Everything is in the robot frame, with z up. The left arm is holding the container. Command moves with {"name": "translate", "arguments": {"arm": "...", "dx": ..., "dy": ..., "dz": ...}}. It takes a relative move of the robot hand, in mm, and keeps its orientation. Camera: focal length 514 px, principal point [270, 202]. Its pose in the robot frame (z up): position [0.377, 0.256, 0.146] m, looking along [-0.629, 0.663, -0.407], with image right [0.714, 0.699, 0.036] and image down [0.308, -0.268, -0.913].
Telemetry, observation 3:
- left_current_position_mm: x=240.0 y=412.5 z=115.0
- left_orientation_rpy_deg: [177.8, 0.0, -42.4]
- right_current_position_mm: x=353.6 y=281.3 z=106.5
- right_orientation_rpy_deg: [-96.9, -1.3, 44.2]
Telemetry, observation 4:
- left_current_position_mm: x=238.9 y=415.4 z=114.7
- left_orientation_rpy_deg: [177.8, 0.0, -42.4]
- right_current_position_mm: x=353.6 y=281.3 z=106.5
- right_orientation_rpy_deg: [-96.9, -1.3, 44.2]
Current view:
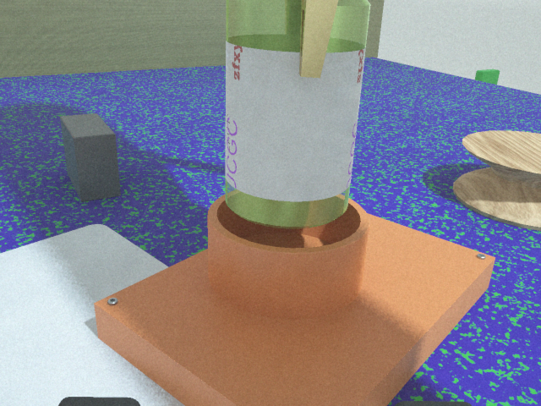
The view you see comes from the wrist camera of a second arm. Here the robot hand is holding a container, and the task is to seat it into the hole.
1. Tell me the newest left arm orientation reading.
[177.8, 0.0, -42.4]
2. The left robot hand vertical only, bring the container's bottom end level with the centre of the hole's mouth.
{"name": "translate", "arguments": {"arm": "left", "dx": 0.0, "dy": 0.0, "dz": -4.0}}
